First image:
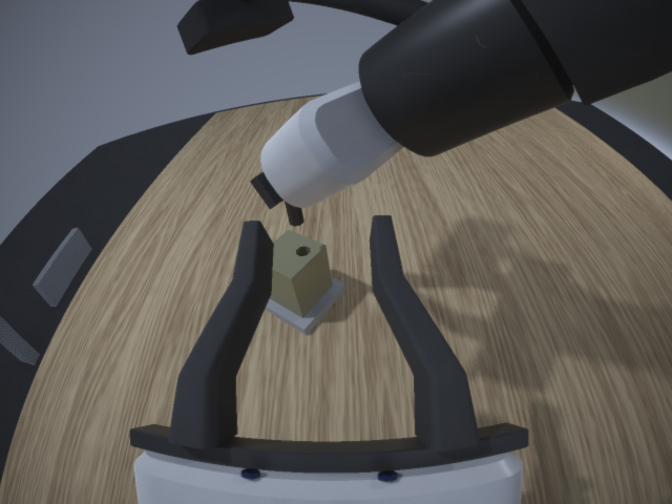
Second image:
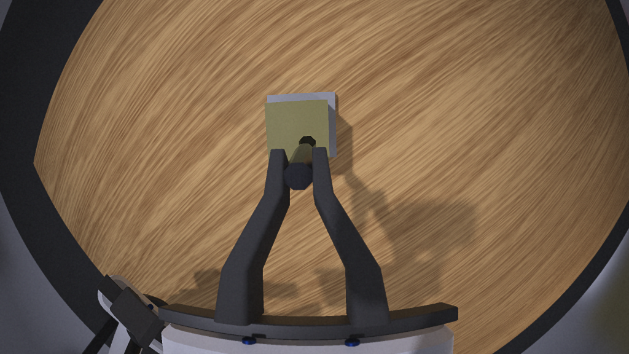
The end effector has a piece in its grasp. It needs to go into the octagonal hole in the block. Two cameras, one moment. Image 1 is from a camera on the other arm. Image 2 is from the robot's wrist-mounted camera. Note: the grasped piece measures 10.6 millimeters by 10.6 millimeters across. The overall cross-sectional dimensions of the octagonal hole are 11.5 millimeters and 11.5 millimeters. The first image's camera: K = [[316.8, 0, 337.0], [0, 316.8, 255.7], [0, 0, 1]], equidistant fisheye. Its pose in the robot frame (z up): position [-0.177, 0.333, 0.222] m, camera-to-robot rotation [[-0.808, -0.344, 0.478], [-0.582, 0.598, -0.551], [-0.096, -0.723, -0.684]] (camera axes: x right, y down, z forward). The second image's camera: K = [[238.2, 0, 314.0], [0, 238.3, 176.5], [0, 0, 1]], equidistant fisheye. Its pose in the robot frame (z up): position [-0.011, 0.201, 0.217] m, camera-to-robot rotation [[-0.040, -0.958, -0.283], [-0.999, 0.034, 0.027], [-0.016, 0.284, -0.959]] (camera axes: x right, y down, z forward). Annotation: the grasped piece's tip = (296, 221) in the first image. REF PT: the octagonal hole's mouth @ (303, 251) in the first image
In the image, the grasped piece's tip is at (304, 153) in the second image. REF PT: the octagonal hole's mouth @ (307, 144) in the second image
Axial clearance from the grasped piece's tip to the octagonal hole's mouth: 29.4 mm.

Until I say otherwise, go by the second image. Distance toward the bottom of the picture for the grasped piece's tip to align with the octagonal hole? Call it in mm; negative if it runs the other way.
0
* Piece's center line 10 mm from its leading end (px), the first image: (294, 210)
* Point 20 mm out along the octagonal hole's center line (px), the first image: (298, 231)
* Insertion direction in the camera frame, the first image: [0.10, 0.72, 0.68]
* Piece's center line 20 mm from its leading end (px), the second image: (302, 160)
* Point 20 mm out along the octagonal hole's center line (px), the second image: (305, 149)
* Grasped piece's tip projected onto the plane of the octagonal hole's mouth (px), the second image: (307, 144)
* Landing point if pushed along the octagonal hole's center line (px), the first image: (303, 251)
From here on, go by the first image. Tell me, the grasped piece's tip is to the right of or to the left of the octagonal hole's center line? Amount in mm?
0 mm
